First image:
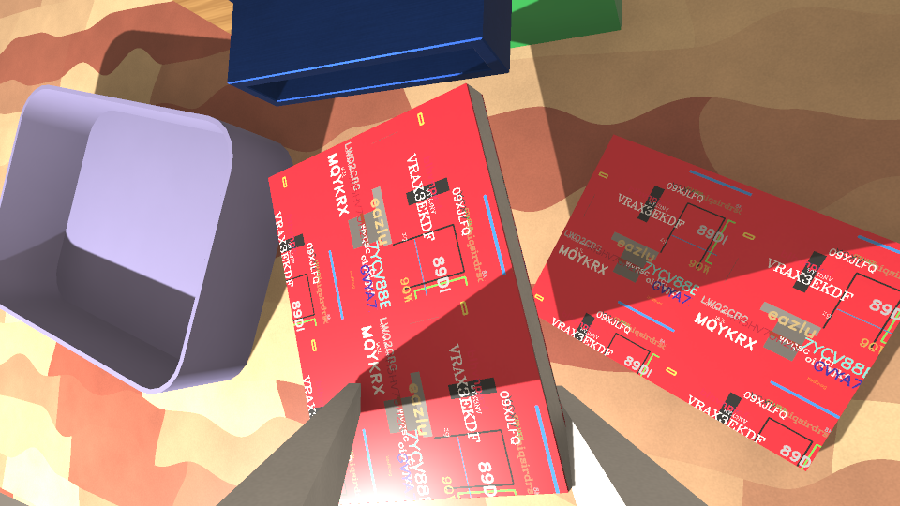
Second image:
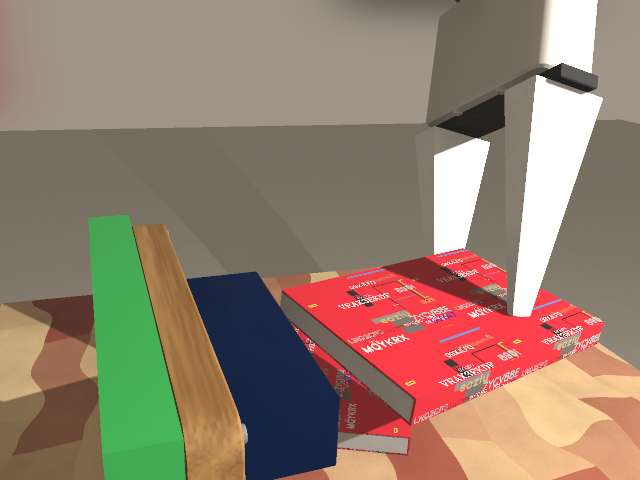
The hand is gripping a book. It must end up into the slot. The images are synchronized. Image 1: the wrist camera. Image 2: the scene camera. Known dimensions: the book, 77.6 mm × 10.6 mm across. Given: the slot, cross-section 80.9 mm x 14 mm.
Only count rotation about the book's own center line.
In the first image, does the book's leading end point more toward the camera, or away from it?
Away
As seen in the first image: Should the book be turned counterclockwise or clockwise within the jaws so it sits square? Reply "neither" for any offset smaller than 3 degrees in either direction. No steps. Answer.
Clockwise
